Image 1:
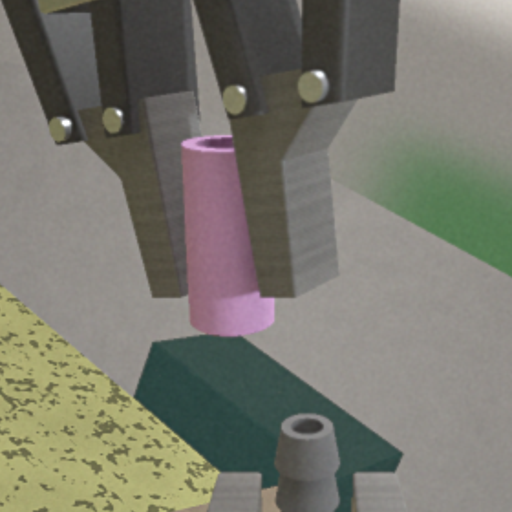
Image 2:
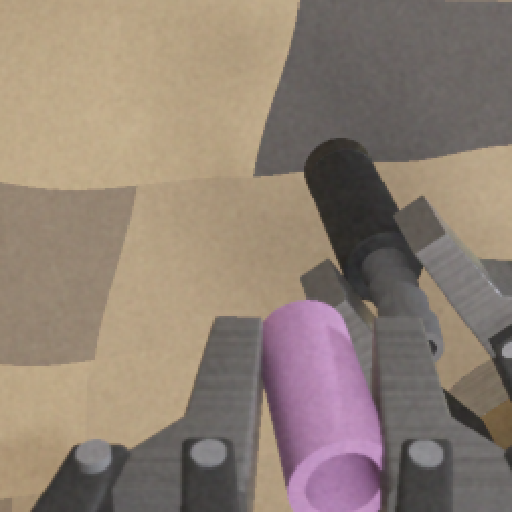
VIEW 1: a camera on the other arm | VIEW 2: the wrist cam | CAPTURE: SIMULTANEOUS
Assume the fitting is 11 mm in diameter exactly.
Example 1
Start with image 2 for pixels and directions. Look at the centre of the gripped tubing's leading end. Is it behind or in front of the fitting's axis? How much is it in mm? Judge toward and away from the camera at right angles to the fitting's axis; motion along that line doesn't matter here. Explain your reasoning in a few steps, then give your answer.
Image 2: leading end at [301, 337], fitting at [423, 350]
Image 1: leading end at [232, 320], fitting at [307, 426]
Let g be the gap along the axis, d the offset away from image 2's camera, and s the offset to the right in image 2
s ≈ -20.1 mm
In image 2 it looks -10.9 mm out along the axis: 0.67 g + 0.74 d + 0.06 s = -10.9
In image 1 it looks 19.9 mm out along the axis: 0.87 g - 0.47 d - 0.12 s = 19.9
Solving: g = 8.7 mm, d = -21.0 mm
So: in front, 21.0 mm
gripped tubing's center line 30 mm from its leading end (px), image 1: [227, 165]
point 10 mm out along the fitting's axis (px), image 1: [307, 371]
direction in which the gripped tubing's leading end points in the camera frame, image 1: [0.00, 0.95, 0.31]
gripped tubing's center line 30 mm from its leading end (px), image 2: [337, 463]
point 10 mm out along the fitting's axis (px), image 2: [439, 384]
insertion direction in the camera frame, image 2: [-0.20, -0.40, 0.90]
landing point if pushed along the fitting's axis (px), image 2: [292, 308]
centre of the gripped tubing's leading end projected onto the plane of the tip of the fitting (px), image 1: [233, 361]
